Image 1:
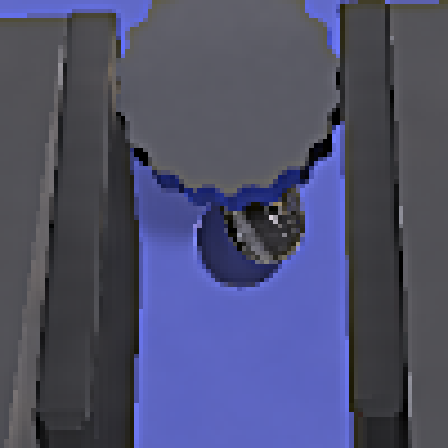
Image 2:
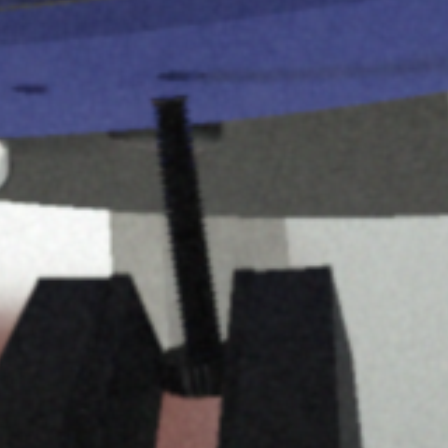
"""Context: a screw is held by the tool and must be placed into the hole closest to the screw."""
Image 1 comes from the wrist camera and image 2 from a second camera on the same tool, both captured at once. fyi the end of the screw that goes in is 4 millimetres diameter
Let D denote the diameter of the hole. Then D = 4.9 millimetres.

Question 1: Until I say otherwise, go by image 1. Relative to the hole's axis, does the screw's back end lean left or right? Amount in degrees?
left, 1°
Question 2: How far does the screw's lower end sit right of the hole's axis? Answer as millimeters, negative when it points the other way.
1.4
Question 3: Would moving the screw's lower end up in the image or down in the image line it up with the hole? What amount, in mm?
down, 0.8 mm
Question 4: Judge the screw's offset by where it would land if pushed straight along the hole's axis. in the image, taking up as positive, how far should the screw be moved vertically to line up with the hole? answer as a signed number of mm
-0.8 mm
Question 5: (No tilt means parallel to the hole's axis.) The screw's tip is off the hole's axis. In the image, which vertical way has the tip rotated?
Down
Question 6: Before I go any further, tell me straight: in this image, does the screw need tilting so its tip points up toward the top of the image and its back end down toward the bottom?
Yes
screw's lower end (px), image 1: (267, 227)
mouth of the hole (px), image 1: (240, 240)
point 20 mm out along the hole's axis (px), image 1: (220, 255)
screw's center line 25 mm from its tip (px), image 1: (234, 108)
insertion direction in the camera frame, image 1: [-0.02, 0.03, 1.00]
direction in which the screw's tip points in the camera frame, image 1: [0.00, 0.26, 0.97]
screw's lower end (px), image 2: (169, 97)
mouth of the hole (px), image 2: (181, 76)
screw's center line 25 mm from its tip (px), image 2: (203, 341)
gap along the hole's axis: 1.9 mm
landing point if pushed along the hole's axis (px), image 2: (168, 78)
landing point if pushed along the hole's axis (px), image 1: (268, 225)
